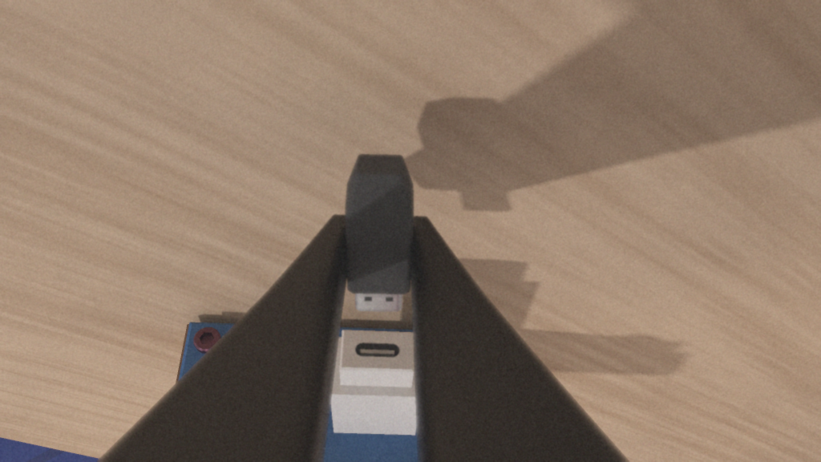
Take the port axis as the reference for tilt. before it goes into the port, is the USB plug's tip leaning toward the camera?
yes
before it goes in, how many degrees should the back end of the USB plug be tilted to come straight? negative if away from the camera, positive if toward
+16°
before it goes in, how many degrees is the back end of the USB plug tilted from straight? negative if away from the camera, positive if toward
-16°
